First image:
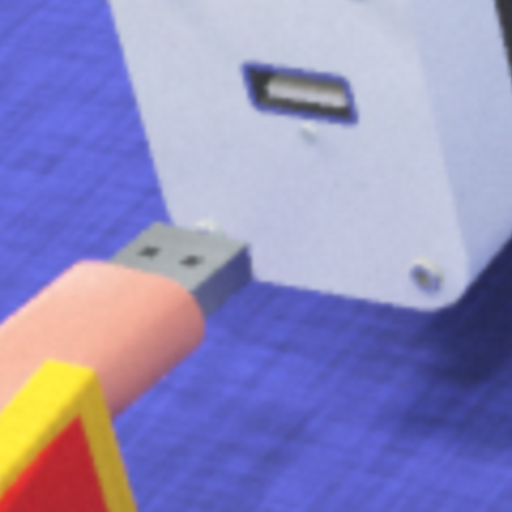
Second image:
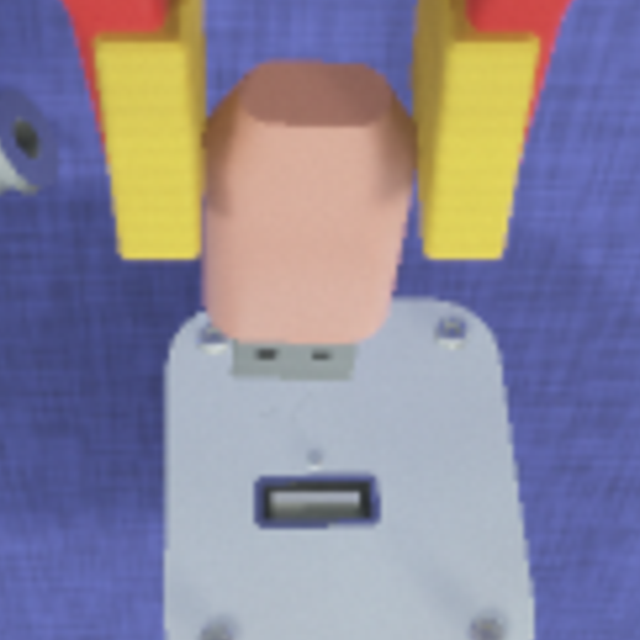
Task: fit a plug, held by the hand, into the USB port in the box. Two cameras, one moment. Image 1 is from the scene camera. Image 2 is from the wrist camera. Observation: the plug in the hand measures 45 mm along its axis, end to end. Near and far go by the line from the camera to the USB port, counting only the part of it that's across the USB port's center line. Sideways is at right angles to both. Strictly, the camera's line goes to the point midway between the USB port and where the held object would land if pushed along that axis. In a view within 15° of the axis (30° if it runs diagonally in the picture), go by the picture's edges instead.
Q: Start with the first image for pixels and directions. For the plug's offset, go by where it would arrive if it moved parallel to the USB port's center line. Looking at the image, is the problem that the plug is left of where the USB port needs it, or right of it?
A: It's right of it.
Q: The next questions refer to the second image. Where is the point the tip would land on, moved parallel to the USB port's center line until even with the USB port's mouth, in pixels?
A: [288, 481]
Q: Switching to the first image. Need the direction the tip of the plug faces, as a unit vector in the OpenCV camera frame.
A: [0.51, -0.46, 0.72]
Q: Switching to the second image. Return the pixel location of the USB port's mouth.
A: [316, 501]
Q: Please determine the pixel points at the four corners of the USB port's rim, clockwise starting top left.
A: [260, 483], [369, 480], [372, 519], [262, 521]
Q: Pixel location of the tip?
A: [291, 360]
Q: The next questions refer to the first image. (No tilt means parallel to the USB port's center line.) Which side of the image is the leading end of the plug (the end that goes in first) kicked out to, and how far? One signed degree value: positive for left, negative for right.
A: -5.5°
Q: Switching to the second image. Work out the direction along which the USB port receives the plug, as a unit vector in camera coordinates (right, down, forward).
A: [-0.01, 0.60, 0.80]
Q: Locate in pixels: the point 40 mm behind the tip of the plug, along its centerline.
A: [311, 132]
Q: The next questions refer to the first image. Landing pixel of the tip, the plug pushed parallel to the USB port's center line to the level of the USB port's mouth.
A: [327, 116]
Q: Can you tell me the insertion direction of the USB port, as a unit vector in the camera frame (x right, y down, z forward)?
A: [0.48, -0.56, 0.68]
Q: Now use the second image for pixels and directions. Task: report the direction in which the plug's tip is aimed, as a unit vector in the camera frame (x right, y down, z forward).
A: [-0.03, 0.51, 0.86]
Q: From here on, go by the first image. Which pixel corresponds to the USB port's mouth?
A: [299, 93]
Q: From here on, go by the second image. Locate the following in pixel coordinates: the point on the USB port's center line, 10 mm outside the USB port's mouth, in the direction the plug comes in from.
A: [318, 456]
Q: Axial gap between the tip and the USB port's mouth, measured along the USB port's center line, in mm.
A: 25.0 mm
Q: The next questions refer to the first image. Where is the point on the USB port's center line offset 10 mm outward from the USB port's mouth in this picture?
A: [251, 145]
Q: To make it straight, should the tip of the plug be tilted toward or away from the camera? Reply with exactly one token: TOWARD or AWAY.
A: TOWARD
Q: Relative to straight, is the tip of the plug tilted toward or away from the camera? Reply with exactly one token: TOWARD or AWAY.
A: AWAY
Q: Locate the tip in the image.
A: [205, 249]
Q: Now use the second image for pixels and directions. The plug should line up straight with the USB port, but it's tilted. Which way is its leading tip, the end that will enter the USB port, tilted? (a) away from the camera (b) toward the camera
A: a
